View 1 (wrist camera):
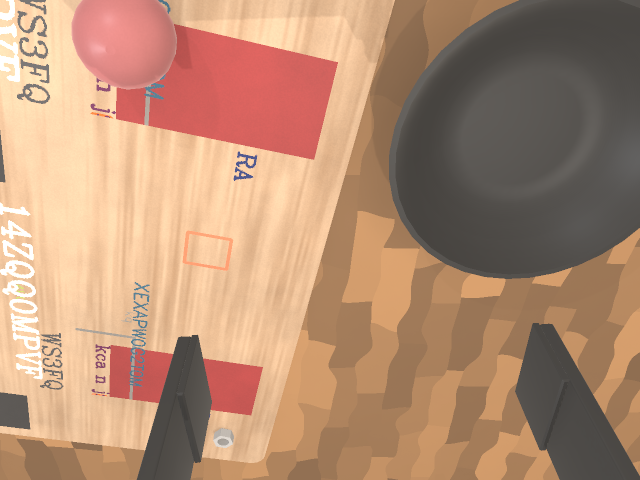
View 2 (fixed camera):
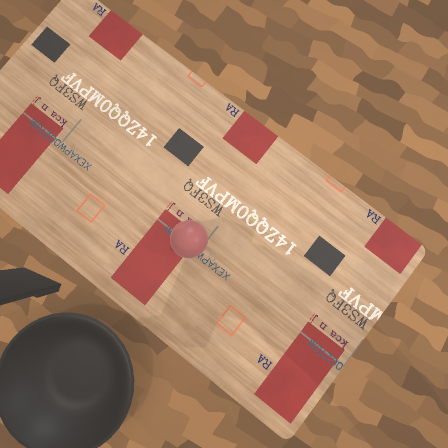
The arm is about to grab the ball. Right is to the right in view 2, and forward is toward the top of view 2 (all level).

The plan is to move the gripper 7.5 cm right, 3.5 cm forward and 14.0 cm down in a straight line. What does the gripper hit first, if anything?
The ball
